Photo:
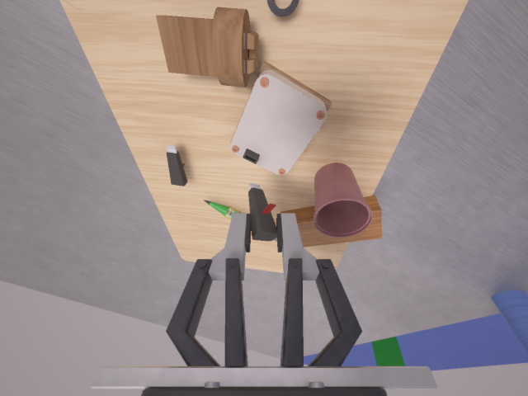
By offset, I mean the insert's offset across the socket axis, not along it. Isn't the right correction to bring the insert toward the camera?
Yes
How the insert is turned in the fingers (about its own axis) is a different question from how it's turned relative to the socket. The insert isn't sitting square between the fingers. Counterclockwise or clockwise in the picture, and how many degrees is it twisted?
Clockwise, 31°
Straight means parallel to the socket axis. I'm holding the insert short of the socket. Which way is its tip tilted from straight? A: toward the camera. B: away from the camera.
A
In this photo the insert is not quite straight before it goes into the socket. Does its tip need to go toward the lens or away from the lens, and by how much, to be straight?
Away from the lens, 6°
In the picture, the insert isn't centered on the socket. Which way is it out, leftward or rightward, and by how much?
Rightward, 8 mm
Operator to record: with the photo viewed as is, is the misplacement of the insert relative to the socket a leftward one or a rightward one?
Rightward
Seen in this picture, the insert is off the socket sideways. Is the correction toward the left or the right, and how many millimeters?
Toward the left, 8 mm
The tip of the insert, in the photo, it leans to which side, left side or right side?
left
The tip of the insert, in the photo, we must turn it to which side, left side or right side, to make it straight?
right
